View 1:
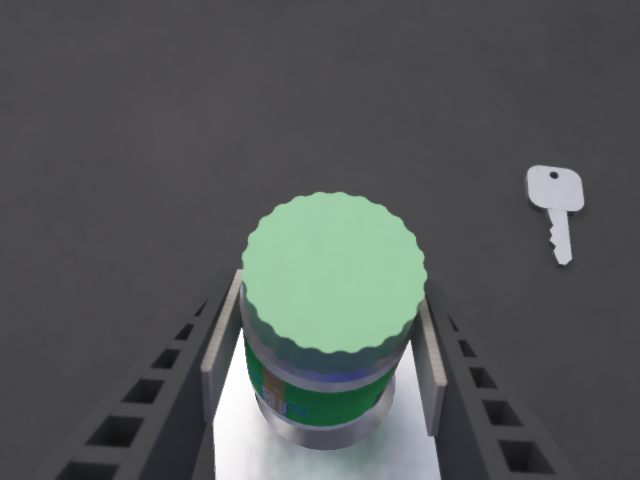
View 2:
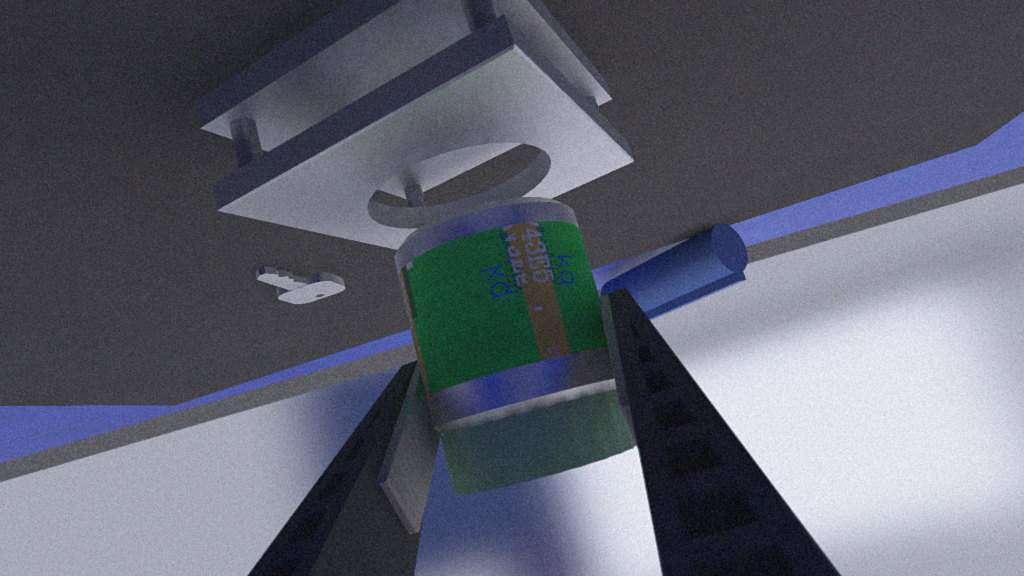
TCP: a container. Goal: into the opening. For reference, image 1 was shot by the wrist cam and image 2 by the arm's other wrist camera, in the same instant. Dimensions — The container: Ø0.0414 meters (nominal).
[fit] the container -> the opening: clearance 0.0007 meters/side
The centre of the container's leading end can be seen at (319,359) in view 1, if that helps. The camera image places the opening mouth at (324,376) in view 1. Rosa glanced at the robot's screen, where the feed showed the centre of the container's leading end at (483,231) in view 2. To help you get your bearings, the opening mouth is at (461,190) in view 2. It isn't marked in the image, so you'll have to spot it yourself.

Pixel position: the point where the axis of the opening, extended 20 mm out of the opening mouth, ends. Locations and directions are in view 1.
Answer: (327,351)
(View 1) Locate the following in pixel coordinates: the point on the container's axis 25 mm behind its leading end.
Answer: (325,322)
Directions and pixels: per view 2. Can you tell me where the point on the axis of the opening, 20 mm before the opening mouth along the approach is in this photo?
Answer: (485,271)
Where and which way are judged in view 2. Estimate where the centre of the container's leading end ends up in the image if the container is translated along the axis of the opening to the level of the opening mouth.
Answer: (470,188)
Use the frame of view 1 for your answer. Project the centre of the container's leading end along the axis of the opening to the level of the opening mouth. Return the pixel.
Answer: (318,372)
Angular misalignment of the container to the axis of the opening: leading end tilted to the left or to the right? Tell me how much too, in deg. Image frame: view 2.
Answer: 2 deg right
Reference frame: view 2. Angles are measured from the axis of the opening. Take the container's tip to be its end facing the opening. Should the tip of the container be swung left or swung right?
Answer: It should be swung left.
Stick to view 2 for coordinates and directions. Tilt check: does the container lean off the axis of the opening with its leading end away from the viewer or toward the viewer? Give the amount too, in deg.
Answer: 1 deg toward
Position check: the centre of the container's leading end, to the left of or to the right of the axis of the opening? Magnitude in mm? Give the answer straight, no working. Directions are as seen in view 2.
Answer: 2.2 mm right
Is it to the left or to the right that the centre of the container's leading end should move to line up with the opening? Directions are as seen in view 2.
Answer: left
